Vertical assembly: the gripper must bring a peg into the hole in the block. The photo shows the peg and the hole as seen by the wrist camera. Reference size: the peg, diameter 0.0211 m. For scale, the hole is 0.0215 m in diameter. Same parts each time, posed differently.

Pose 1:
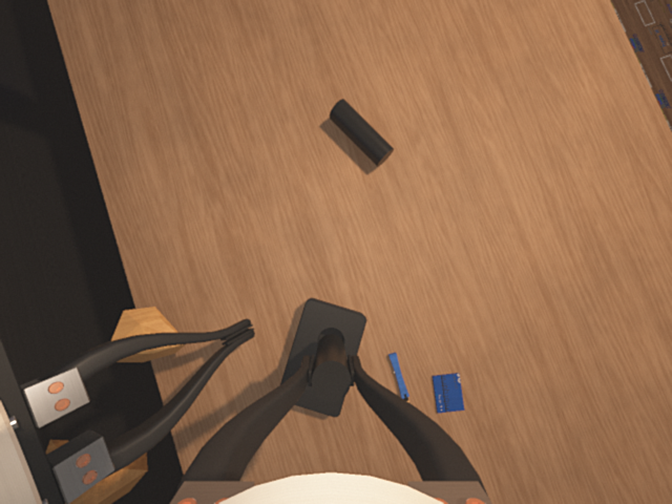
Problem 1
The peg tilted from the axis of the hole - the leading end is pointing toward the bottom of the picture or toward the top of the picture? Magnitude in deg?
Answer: 0.1 deg down

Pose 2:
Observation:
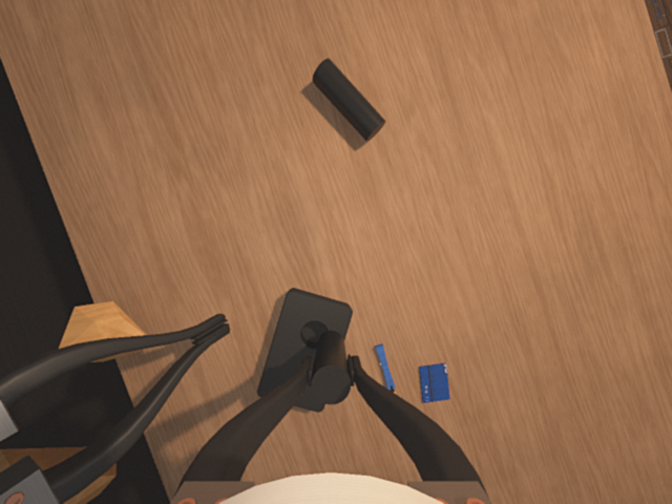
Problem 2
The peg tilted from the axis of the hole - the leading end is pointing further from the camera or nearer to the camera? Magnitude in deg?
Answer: 1.1 deg further

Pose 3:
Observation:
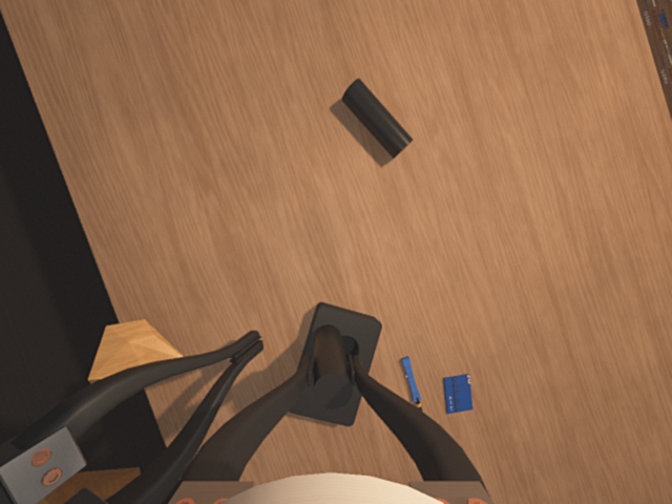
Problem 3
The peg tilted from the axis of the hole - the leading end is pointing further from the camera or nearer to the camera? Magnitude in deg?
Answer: 6.5 deg nearer

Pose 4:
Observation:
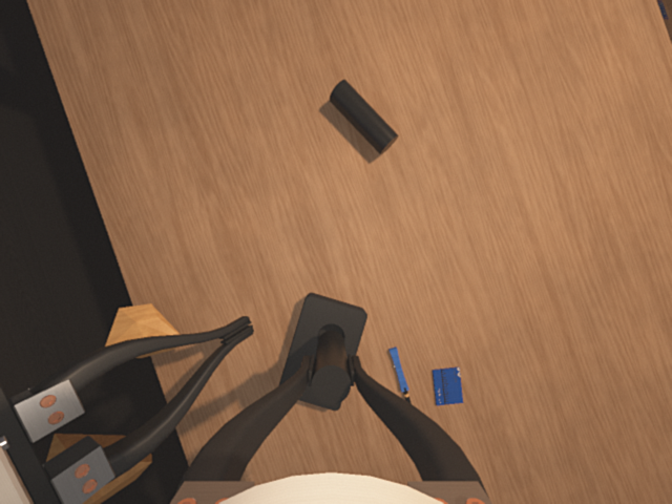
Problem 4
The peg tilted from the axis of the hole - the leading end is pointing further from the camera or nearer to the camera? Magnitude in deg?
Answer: 0.0 deg

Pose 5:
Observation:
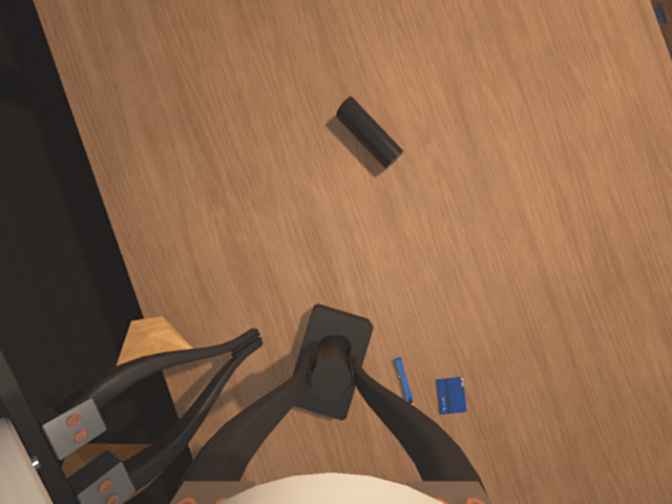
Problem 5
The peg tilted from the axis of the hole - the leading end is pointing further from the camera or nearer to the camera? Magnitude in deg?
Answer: 6.0 deg further

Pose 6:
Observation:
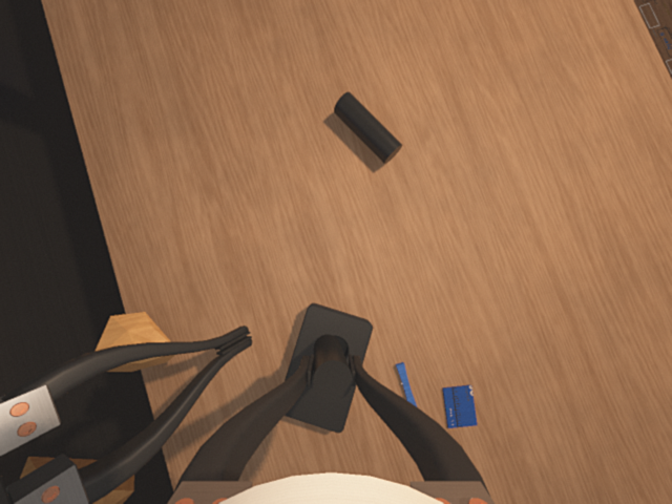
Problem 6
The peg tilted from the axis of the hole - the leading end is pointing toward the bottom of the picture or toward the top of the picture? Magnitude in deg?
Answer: 0.0 deg

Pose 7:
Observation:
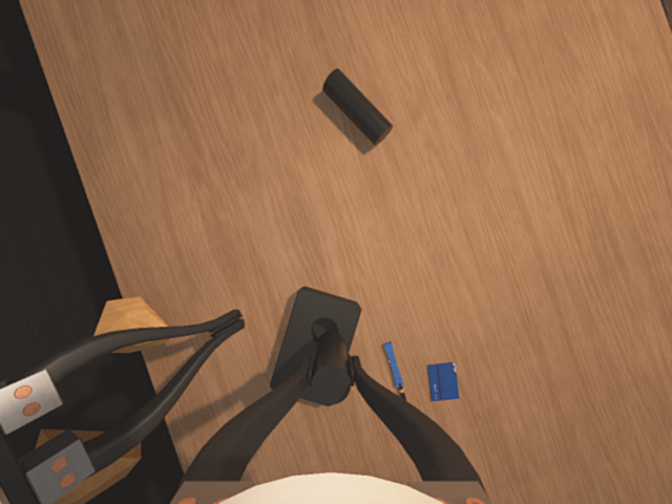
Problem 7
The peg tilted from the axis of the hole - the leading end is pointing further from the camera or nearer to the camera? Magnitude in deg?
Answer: 0.0 deg

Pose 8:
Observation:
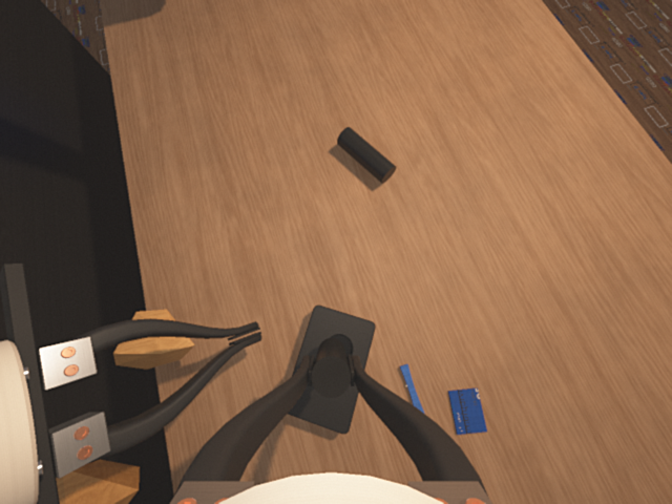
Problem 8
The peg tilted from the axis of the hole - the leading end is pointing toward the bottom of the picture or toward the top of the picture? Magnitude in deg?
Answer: 5.4 deg up
